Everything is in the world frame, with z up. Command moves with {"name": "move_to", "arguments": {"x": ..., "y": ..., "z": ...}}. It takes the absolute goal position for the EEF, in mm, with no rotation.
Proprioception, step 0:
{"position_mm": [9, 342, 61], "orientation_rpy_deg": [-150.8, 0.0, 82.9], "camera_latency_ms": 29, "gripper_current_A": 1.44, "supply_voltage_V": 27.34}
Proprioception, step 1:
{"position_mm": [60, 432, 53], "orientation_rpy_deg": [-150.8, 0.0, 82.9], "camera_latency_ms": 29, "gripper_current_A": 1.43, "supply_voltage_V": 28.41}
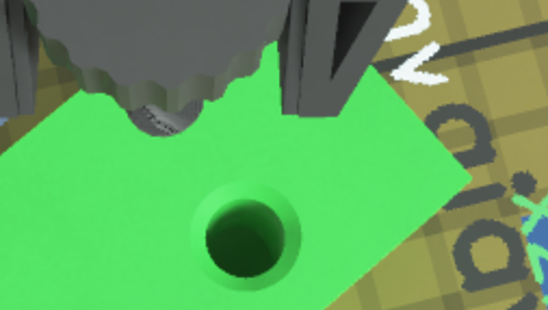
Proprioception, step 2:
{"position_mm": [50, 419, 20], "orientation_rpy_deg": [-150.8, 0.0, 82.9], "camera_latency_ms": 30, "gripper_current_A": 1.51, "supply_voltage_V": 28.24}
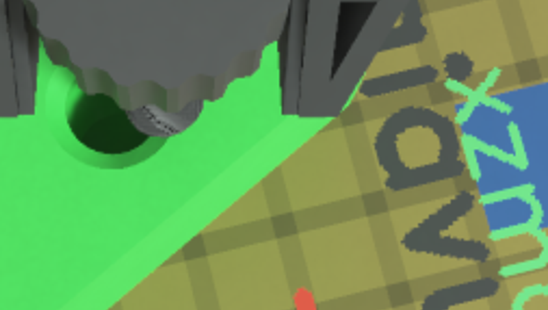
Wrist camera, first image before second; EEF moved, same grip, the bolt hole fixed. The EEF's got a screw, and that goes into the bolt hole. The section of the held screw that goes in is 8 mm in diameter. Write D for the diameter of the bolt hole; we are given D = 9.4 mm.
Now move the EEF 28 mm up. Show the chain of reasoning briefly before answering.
Now at [50, 419, 20]
Move by [0, 0, 28]
x: 50 + 0 = 50
y: 419 + 0 = 419
z: 20 + 28 = 48
Final answer: {"name": "move_to", "arguments": {"x": 50, "y": 419, "z": 48}}
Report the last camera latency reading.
30 ms
